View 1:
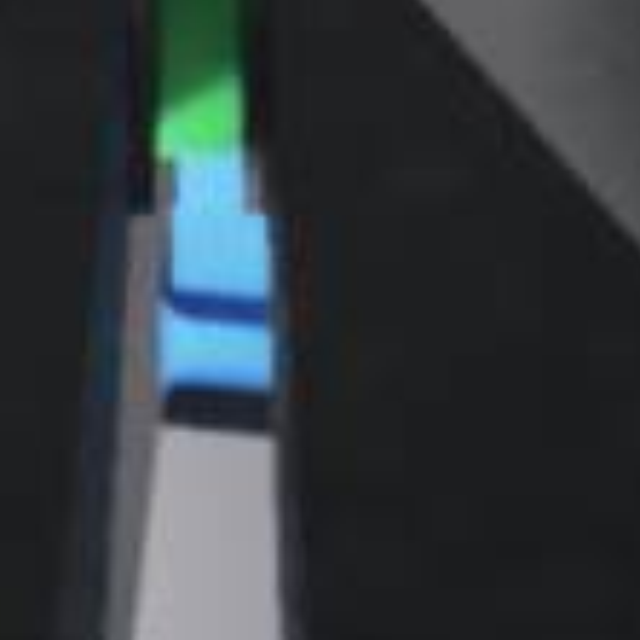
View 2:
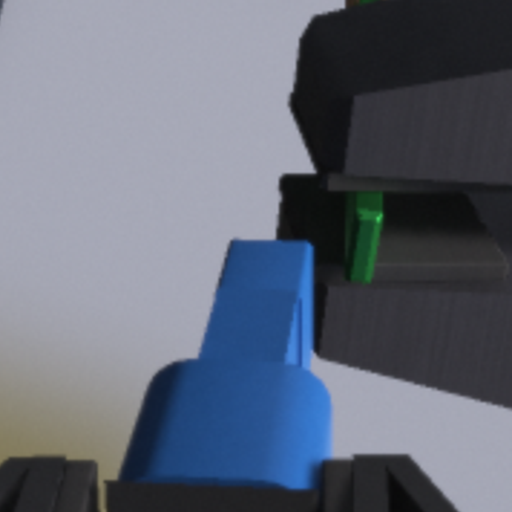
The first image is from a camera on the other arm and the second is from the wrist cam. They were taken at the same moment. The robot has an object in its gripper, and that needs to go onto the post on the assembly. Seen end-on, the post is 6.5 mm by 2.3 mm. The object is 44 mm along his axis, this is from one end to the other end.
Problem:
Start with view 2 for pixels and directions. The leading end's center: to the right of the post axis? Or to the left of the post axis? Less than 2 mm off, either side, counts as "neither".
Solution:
Left
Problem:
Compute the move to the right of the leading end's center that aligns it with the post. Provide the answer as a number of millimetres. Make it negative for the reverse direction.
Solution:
7.0
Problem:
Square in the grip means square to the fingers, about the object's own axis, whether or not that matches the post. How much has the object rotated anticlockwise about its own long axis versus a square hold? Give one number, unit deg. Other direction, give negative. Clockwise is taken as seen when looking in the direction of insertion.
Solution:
0
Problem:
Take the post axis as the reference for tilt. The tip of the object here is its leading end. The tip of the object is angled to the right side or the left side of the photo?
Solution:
It is angled to the right side.
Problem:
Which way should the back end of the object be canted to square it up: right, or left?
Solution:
It should be canted right.
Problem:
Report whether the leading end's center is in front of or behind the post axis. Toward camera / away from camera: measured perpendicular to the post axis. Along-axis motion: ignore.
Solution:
Behind
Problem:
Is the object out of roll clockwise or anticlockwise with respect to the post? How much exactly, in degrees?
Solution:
Anticlockwise, 8°
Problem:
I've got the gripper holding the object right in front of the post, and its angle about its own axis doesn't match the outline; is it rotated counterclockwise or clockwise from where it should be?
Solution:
It's rotated 8° counterclockwise from where it should be.
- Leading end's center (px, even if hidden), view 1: [243, 115]
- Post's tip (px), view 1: [199, 152]
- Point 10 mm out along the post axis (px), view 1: [198, 240]
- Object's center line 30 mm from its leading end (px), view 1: [240, 347]
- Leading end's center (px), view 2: [271, 299]
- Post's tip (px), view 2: [363, 250]
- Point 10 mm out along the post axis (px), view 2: [362, 318]
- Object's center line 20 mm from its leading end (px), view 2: [237, 459]
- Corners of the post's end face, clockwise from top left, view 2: [357, 214], [380, 217], [368, 285], [345, 281]
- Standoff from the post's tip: 2.7 mm
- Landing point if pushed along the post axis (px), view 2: [273, 281]
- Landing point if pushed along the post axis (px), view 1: [244, 92]
